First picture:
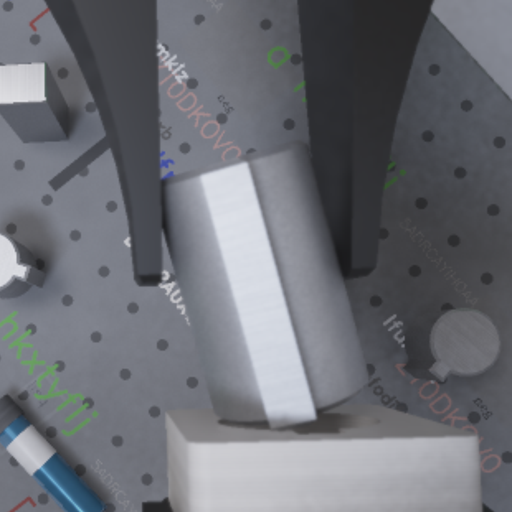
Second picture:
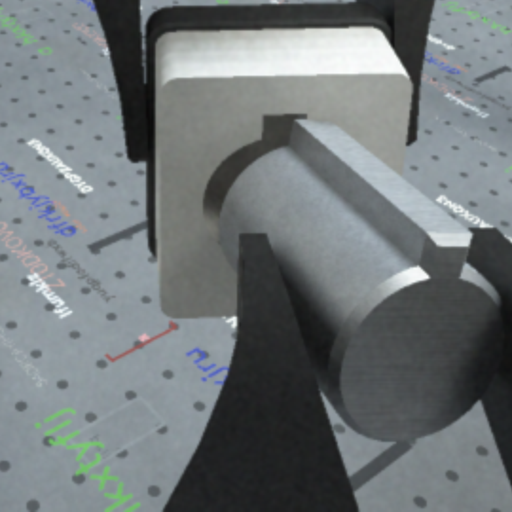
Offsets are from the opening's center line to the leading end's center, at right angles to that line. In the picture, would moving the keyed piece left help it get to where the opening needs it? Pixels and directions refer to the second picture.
Yes
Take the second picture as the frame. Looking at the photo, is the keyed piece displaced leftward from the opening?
No
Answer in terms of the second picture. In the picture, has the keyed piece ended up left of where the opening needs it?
No
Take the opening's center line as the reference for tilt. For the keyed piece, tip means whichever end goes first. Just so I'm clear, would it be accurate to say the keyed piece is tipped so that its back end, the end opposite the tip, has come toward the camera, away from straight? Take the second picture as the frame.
Yes
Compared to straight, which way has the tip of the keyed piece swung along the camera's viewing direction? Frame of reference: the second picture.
Away from the camera
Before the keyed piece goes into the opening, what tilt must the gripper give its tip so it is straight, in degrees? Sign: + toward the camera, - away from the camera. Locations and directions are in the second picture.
+4.3°
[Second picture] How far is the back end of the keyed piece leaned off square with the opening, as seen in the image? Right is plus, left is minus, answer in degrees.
16.1°
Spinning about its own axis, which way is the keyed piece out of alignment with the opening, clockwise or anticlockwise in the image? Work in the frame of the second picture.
It's out clockwise.
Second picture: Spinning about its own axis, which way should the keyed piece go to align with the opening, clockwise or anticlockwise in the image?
It should go anticlockwise.
